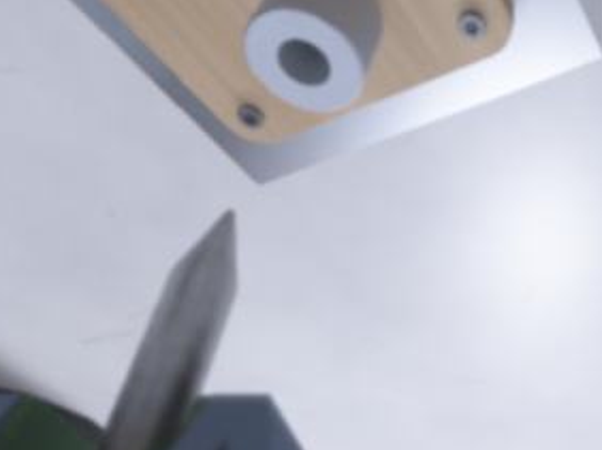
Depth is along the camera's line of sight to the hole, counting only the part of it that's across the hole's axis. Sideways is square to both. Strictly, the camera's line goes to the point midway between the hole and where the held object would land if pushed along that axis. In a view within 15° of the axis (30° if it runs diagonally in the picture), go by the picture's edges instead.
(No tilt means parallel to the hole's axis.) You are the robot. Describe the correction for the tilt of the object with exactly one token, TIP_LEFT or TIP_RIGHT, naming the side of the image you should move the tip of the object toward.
TIP_RIGHT
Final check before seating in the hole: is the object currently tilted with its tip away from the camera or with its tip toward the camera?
It is tilted with its tip 6° toward the camera.
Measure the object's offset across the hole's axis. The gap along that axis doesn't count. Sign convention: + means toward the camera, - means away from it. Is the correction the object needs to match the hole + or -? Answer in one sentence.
The correction is -.
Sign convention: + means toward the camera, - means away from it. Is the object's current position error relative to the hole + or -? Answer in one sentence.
The error is +.
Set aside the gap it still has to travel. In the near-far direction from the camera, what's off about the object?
It's too near the camera.
